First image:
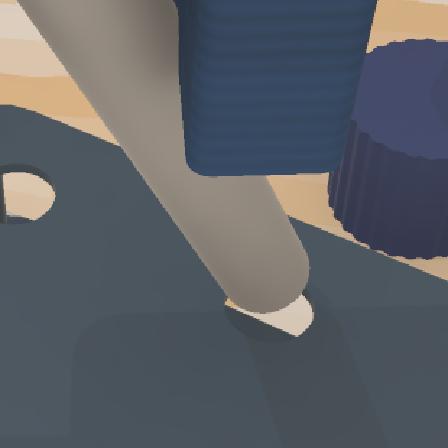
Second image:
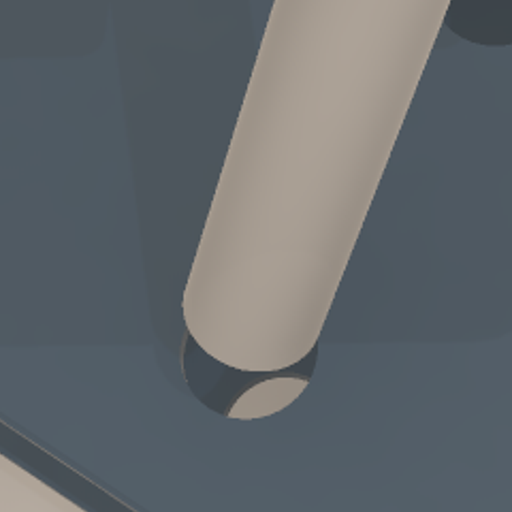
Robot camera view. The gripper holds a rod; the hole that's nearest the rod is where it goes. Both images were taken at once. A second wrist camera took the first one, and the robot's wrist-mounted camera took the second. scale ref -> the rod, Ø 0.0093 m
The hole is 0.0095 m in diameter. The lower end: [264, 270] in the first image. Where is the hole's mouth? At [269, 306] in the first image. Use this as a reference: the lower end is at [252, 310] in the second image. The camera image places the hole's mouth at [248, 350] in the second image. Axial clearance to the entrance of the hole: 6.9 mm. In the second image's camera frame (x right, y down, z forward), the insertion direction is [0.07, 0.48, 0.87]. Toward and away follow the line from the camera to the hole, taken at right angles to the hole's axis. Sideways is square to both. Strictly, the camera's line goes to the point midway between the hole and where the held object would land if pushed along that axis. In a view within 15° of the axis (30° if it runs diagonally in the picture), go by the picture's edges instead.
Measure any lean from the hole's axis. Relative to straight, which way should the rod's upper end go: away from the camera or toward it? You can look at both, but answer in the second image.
Its upper end should go toward the camera.
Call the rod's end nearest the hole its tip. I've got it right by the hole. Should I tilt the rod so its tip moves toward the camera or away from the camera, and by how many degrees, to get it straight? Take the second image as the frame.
Tip away from the camera, 9°
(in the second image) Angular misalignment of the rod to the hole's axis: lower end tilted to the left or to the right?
left
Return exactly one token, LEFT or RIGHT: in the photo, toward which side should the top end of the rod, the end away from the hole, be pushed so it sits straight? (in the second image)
LEFT
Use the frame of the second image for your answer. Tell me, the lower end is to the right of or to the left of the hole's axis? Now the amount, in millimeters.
right, 1.2 mm
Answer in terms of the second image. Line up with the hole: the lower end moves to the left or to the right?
left
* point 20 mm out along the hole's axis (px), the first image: [283, 180]
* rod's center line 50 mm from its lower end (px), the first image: [123, 42]
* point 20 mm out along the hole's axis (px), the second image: [209, 251]
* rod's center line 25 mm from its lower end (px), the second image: [338, 66]
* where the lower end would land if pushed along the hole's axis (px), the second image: [264, 342]
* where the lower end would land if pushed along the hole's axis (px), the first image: [259, 310]
